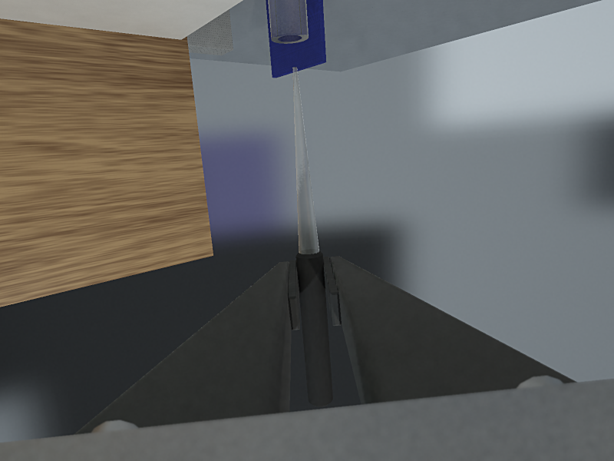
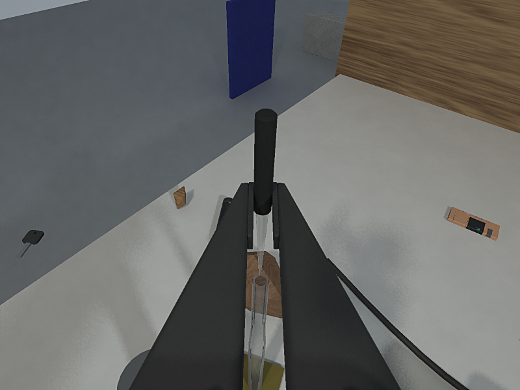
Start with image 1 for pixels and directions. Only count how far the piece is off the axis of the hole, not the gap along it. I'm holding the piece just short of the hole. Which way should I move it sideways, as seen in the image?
Left.
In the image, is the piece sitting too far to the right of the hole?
Yes
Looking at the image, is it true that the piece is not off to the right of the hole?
No
